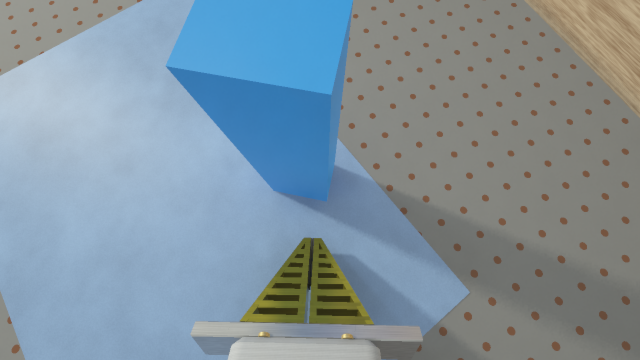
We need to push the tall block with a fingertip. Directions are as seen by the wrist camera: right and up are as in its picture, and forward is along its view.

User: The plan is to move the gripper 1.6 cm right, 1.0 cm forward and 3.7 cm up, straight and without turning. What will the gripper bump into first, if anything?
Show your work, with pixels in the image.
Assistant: Path of the gripper's tip: (312, 240) to (336, 180)
Height above the table: 0.9 cm to 0.9 cm
After 2.7 cm, a finger hits the tall block at (326, 197).
Answer: The tall block
